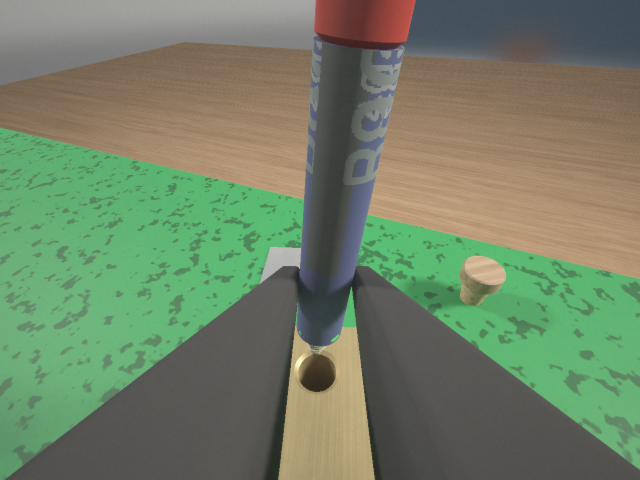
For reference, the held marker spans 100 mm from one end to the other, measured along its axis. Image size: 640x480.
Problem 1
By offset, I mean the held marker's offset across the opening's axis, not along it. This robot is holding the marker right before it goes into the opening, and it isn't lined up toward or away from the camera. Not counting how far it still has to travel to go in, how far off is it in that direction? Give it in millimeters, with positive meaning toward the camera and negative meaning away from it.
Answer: +2 mm
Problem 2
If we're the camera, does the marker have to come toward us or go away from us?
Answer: away from us
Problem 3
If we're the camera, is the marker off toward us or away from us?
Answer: toward us
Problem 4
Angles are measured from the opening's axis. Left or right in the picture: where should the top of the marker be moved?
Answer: Left
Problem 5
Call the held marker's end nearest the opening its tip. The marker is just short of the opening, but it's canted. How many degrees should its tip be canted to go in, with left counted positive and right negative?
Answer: -6°
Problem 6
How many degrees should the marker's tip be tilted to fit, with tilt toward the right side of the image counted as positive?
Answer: 6°
